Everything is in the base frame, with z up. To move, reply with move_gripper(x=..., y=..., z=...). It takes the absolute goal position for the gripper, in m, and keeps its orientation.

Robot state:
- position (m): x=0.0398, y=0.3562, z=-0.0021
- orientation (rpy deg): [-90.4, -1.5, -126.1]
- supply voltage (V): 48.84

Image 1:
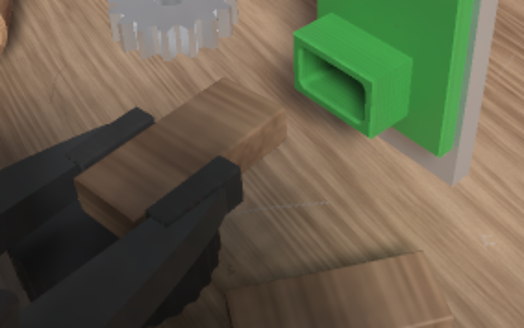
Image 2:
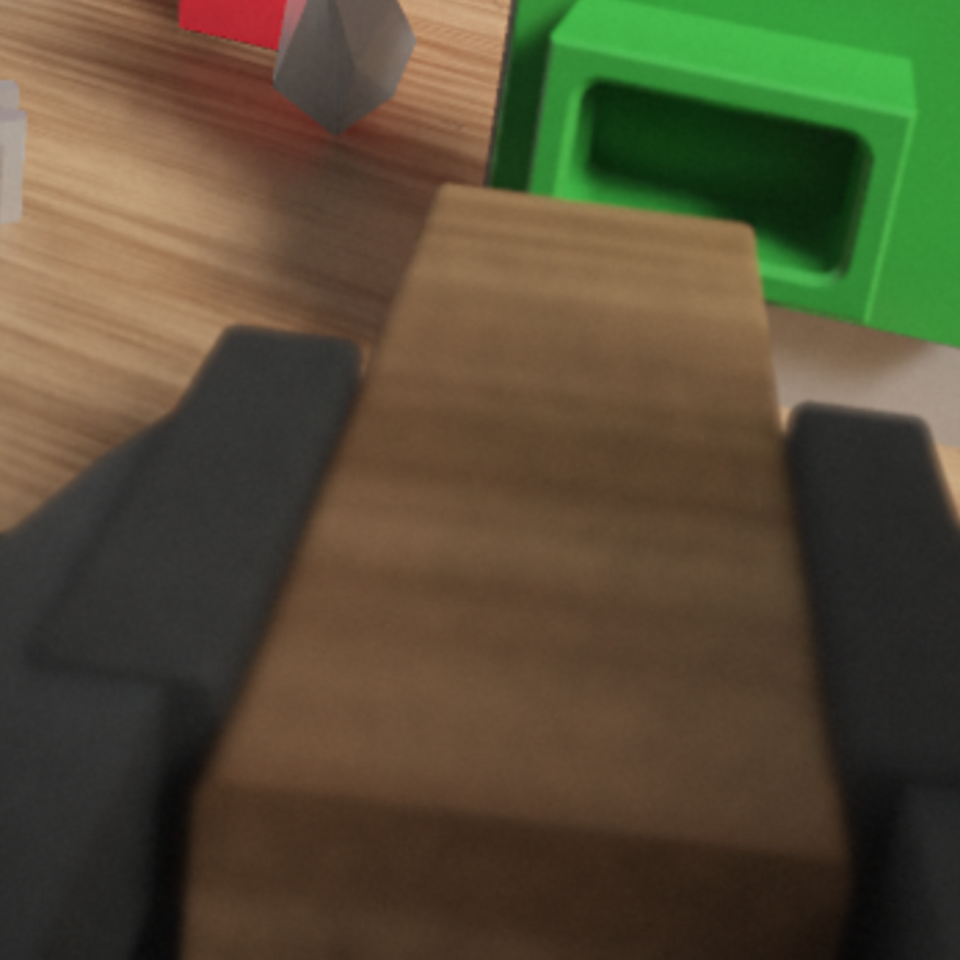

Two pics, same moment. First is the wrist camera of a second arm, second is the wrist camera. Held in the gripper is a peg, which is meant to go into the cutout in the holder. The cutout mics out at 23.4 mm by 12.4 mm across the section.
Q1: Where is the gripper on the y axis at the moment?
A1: 0.3562
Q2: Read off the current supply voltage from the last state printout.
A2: 48.84 V
